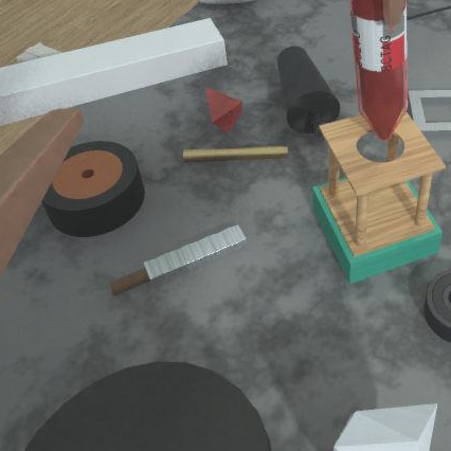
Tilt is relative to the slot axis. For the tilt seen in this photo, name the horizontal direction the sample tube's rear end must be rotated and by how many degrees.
Right, 5°
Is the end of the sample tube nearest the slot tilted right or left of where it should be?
right
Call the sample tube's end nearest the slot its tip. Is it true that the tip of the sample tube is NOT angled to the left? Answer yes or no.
yes
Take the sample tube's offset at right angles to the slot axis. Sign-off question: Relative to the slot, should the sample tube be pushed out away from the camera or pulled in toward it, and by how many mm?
In toward the camera, 4.7 mm
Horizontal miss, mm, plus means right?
1.5 mm
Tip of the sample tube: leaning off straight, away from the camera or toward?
Away
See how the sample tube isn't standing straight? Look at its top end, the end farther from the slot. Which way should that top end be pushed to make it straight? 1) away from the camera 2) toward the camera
1
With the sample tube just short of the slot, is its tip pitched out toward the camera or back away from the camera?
Back away from the camera
